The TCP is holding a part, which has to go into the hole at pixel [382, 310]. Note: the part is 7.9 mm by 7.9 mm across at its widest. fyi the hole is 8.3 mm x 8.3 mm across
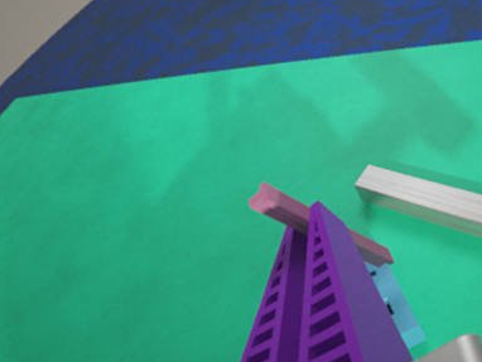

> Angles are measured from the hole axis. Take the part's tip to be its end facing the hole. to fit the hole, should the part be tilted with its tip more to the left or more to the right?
left
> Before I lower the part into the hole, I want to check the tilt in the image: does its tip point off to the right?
Yes
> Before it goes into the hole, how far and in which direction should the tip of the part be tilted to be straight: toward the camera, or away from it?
3° toward the camera
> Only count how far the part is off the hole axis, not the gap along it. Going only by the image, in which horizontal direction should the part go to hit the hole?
Leftward
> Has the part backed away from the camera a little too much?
Yes
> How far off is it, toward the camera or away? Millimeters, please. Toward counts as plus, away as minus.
-15.3 mm
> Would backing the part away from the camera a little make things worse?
Yes
